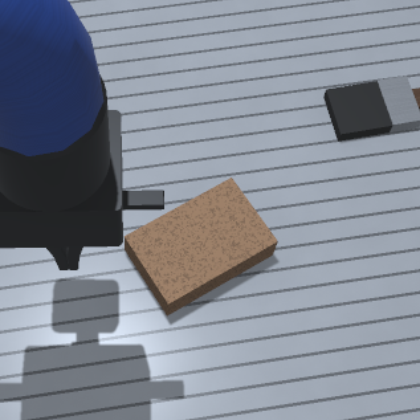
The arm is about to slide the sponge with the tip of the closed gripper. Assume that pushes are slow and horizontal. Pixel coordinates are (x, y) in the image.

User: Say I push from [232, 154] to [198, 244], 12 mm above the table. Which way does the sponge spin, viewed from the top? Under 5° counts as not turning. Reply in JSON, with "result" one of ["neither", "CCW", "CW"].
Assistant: {"result": "CW"}
